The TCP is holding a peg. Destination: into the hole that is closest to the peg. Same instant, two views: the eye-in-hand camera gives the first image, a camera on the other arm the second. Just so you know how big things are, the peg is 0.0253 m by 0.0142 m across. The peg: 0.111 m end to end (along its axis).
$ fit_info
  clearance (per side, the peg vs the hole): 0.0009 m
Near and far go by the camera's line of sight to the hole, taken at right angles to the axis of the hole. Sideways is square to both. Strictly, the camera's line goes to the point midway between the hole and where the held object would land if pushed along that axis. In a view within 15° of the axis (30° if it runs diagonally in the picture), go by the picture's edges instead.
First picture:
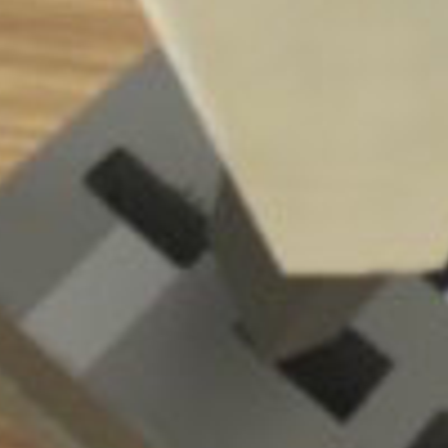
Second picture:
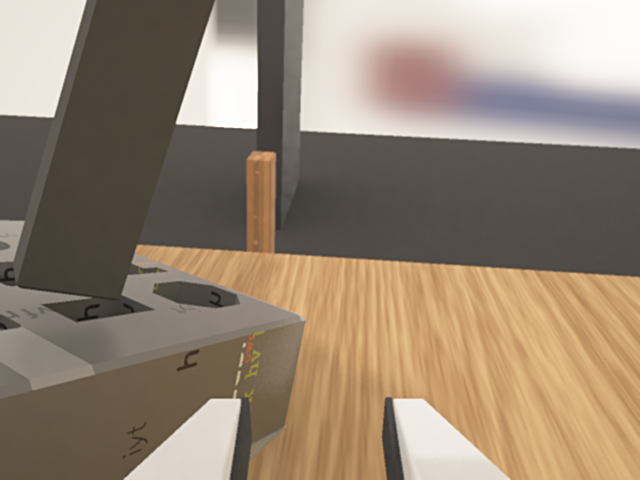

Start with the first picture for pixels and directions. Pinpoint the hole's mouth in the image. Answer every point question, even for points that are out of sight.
(313, 346)

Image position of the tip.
(269, 287)

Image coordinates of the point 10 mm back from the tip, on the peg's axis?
(276, 275)

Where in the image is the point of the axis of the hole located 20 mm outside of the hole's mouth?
(338, 310)

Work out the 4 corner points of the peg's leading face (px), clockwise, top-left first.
(213, 240), (275, 217), (326, 334), (264, 359)

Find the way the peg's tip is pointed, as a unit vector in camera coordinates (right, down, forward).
[-0.17, 0.35, 0.92]

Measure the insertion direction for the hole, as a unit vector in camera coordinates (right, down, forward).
[-0.24, 0.48, 0.84]

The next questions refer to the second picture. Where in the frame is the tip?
(65, 285)

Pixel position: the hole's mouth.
(100, 307)

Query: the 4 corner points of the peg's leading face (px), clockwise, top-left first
(17, 269), (105, 282), (113, 300), (20, 288)

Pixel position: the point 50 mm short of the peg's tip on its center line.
(119, 104)

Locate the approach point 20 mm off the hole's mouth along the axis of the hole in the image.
(111, 239)

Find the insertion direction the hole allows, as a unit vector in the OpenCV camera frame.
[-0.20, 0.97, 0.13]

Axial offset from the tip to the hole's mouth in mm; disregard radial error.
7.5 mm

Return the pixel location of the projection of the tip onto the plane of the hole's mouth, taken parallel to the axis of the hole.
(61, 312)

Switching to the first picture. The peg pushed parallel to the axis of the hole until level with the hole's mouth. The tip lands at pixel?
(262, 302)

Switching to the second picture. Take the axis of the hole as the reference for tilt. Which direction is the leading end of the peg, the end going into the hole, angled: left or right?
left

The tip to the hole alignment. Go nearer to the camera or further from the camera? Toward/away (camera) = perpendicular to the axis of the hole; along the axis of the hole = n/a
Further

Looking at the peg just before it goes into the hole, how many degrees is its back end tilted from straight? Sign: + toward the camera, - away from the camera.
+5.8°

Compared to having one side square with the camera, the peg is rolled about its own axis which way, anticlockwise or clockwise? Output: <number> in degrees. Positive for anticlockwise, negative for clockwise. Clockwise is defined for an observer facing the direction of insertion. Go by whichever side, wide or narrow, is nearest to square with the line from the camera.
+13.1

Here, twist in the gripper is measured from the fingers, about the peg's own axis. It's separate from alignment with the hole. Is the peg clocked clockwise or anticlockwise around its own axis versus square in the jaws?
Anticlockwise

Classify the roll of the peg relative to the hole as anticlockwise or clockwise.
Clockwise

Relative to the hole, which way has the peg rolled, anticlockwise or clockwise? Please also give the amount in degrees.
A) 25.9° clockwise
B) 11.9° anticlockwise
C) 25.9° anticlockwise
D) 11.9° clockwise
A

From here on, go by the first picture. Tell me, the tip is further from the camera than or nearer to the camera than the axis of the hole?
Further

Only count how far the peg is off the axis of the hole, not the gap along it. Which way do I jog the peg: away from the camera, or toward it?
toward
